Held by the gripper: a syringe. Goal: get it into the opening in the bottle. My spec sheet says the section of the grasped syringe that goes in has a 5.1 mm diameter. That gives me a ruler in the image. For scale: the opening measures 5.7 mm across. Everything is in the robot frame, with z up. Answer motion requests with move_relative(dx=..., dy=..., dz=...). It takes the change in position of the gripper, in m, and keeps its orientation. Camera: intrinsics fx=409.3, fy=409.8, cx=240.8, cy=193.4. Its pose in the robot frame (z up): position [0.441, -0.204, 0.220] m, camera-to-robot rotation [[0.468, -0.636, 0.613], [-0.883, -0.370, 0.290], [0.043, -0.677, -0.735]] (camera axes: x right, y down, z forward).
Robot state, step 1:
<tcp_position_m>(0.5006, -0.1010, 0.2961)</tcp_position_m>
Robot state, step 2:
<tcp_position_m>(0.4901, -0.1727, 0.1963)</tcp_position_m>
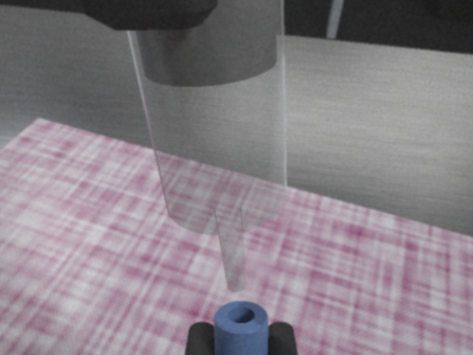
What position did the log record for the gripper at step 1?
(0.5006, -0.1010, 0.2961)

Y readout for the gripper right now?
-0.1727

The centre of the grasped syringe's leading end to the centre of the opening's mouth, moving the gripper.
move_relative(dx=-0.0049, dy=-0.0038, dz=-0.0015)

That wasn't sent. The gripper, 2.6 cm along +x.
move_relative(dx=0.0260, dy=0.0000, dz=0.0000)
